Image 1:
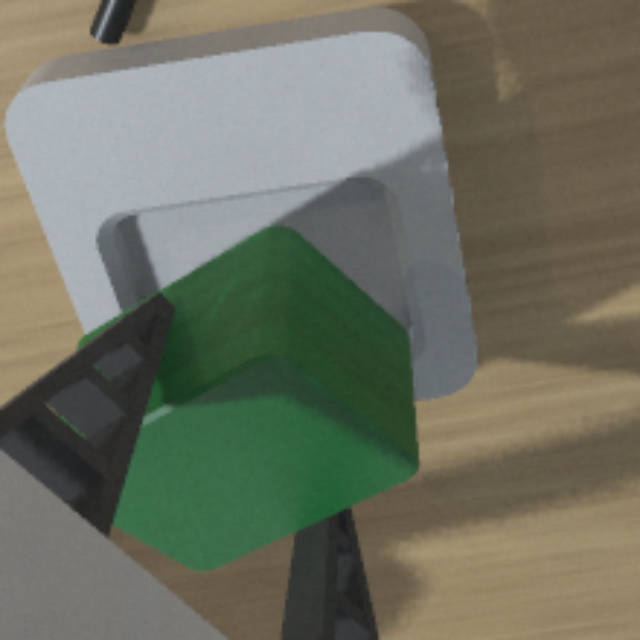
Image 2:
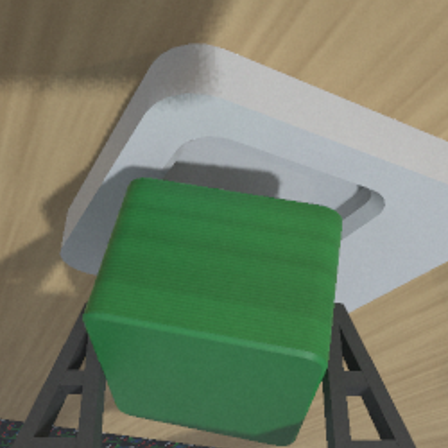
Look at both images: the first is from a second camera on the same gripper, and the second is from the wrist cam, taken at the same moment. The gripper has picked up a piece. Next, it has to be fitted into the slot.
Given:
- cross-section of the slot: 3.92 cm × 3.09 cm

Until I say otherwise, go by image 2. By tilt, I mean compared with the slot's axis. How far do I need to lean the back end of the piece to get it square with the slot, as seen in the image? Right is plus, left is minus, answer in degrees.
8.9°
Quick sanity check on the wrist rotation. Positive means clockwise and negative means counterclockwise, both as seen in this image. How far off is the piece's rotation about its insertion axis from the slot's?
-26.9°
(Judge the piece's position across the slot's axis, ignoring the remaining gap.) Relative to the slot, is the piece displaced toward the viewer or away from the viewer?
Toward the viewer
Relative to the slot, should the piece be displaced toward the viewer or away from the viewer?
Away from the viewer
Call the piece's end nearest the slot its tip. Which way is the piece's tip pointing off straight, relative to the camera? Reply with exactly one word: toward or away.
away
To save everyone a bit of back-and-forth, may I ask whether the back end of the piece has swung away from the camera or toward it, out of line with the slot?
Toward
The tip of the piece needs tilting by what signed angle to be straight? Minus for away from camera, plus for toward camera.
+4.0°
